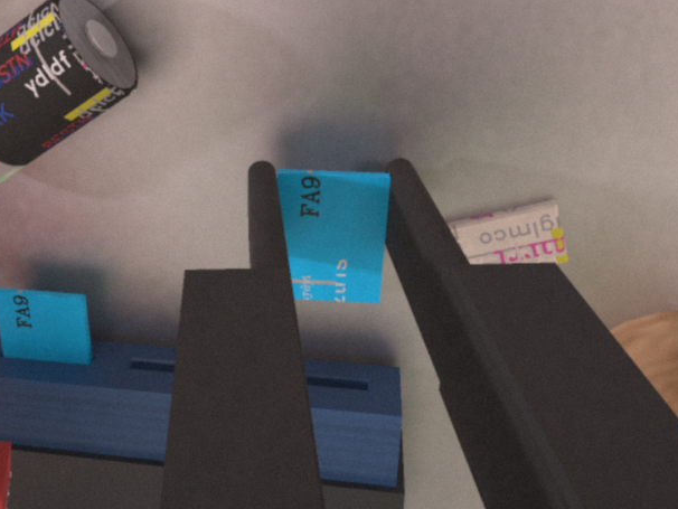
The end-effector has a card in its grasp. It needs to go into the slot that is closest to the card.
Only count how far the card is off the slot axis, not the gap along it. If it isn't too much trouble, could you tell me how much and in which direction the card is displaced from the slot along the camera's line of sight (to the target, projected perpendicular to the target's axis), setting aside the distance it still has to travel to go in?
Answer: 3.7 mm toward the camera
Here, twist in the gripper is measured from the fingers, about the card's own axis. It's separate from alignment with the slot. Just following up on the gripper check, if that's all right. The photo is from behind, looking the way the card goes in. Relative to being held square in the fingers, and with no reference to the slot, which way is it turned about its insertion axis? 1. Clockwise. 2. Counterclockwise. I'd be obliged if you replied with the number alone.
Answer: 1
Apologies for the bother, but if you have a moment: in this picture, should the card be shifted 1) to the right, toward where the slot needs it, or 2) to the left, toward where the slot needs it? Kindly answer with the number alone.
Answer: 2
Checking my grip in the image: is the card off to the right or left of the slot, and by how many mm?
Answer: Right, 1.7 mm
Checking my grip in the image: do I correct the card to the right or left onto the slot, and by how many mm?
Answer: Left, 1.7 mm
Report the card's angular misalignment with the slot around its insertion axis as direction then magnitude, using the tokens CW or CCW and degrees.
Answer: CCW 4
